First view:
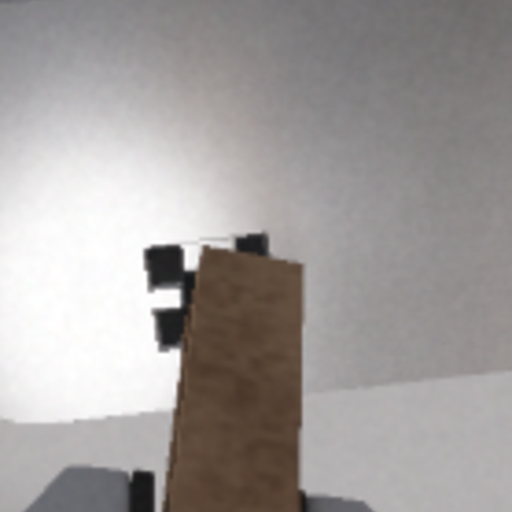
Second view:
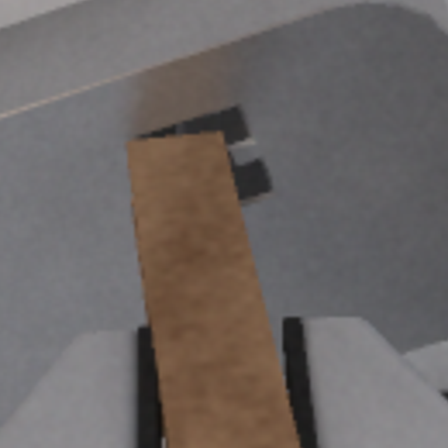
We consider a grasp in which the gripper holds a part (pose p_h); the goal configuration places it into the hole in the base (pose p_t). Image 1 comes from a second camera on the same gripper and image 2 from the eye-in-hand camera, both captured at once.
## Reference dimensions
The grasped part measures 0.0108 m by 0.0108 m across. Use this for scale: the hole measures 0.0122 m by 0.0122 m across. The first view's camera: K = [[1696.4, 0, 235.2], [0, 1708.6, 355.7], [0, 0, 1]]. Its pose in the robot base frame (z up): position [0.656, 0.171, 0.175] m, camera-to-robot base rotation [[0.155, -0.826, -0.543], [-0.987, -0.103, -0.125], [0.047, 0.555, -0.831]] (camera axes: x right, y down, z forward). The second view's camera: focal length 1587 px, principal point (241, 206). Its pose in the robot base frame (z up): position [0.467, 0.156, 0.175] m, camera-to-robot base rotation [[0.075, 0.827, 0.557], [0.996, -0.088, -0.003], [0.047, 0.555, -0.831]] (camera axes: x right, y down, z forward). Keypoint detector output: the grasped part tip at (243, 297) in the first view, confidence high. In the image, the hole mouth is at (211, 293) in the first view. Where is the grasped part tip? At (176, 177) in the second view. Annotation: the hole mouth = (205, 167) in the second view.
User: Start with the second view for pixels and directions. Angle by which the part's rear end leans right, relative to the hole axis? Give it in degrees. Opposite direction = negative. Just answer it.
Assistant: 5
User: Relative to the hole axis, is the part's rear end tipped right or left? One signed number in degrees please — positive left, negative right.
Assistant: -5
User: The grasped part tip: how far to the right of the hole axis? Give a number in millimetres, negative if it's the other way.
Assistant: -3.2
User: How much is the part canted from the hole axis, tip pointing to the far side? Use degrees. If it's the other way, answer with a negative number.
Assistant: 2
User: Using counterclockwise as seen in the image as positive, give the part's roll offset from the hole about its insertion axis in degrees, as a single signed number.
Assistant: -17
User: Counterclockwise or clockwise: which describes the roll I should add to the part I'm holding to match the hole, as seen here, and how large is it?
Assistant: Counterclockwise, 17°.
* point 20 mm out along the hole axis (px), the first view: (218, 404)
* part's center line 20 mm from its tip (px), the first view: (234, 410)
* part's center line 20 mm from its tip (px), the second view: (195, 275)
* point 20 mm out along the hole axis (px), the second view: (210, 271)
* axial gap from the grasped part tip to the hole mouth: 0.8 mm
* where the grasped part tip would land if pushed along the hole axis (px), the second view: (176, 173)
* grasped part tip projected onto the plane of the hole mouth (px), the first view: (242, 293)
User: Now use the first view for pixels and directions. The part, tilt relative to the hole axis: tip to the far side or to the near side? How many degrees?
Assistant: 0°
